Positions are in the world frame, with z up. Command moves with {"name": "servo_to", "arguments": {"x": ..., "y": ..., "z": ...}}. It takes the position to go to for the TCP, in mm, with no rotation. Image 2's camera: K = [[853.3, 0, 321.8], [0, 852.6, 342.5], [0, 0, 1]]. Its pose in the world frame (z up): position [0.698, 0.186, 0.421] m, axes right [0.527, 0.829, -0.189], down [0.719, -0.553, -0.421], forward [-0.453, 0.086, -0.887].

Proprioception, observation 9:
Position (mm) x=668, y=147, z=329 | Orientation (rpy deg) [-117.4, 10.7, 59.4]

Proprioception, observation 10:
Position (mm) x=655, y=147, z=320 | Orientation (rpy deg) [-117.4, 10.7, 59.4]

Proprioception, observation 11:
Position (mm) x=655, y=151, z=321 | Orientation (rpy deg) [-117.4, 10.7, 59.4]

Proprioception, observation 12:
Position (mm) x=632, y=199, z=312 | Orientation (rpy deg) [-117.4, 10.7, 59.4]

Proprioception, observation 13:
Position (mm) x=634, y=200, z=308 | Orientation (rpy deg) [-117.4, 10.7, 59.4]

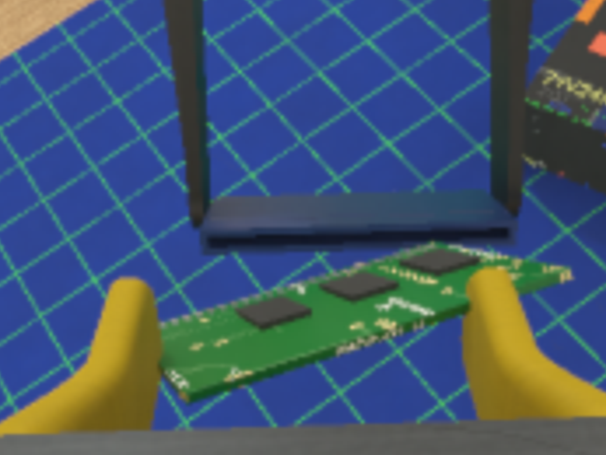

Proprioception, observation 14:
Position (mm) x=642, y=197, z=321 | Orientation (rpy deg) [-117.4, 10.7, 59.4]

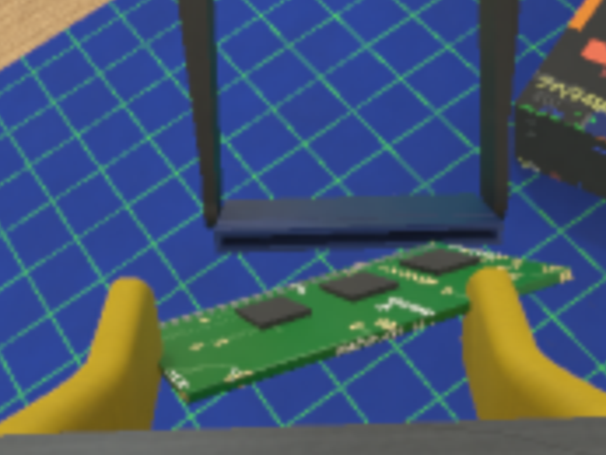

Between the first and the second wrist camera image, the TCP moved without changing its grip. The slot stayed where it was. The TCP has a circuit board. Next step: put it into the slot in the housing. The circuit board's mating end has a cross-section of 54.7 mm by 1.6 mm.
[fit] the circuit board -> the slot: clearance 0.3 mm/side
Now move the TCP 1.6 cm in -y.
{"name": "servo_to", "arguments": {"x": 642, "y": 181, "z": 321}}

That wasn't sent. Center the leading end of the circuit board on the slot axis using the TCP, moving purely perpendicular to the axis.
{"name": "servo_to", "arguments": {"x": 648, "y": 209, "z": 319}}

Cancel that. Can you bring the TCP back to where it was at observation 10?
{"name": "servo_to", "arguments": {"x": 655, "y": 147, "z": 320}}
